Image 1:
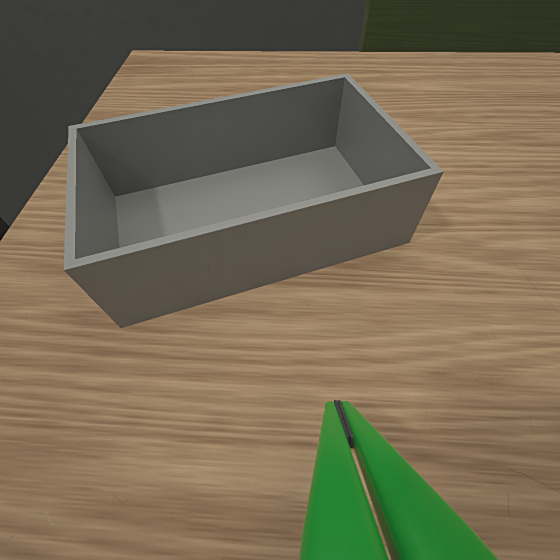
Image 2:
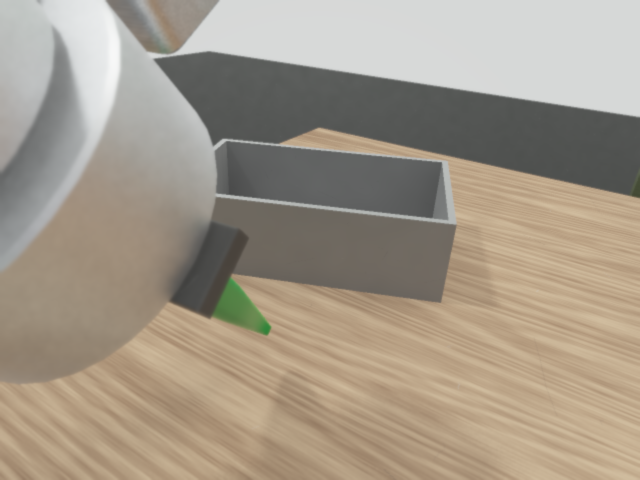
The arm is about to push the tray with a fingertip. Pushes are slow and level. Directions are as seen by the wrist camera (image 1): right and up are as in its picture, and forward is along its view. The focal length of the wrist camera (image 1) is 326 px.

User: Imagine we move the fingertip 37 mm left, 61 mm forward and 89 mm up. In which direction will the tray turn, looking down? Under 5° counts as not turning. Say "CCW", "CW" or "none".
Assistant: none

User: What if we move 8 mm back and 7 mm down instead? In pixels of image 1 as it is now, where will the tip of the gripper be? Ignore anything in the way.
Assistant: (341, 433)

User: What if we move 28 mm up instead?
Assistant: (337, 329)

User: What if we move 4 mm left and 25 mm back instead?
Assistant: (338, 439)
